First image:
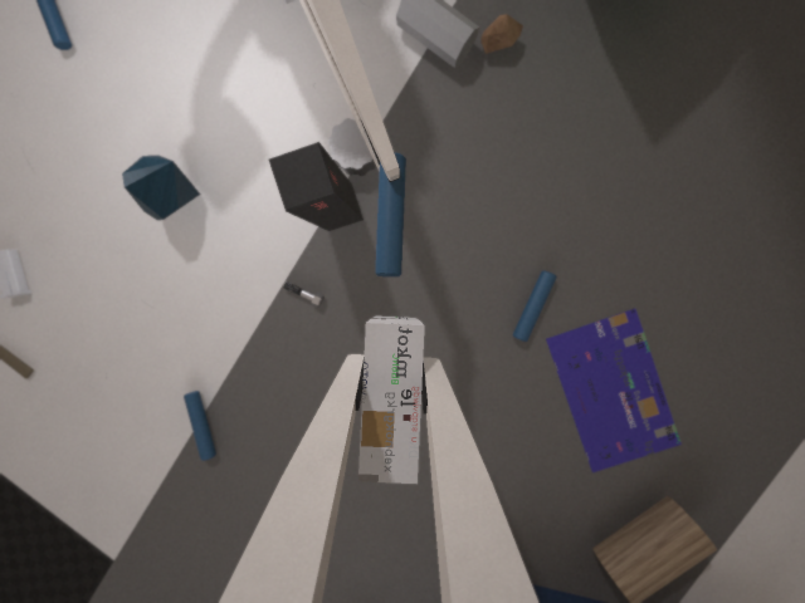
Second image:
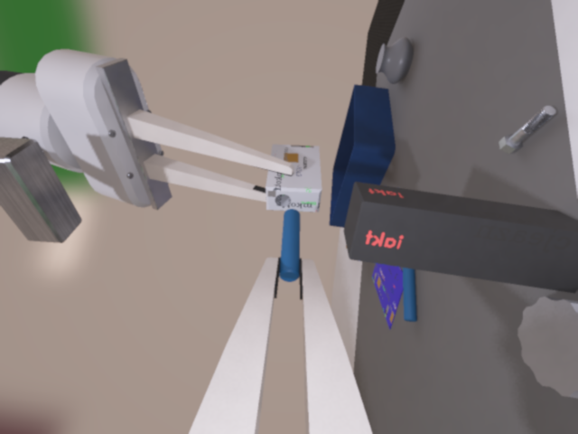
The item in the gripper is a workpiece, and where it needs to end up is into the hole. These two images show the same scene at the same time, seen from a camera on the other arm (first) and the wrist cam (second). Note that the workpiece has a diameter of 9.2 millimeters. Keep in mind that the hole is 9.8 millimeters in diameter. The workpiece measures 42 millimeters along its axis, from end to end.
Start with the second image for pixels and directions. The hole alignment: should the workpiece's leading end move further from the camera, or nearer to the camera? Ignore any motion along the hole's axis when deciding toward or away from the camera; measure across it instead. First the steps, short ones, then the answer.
The second image: tip at x=292, y=214, hole at x=283, y=200
The first image: tip at x=388, y=276, hole at x=394, y=318
Let g be the gap along the axis, d the offset away from the second image's camera, and s the offset to the right in the second image
s ≈ 5.7 mm
In the second image it looks 7.1 mm out along the axis: 0.65 g + 0.76 d - 0.02 s = 7.1
In the first image it looks 14.5 mm out along the axis: 1.0 g + 0.03 s = 14.5
Solving: g = 14.3 mm, d = -2.8 mm
So: Further
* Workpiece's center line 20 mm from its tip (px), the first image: x=390, y=218
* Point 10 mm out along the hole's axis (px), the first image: x=395, y=288
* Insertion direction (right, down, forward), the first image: [-0.05, 1.00, -0.01]
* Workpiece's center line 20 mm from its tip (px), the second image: x=290, y=241
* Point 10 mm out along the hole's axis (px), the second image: x=282, y=211
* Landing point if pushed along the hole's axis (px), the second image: x=292, y=197
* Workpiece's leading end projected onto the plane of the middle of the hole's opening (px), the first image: x=386, y=317
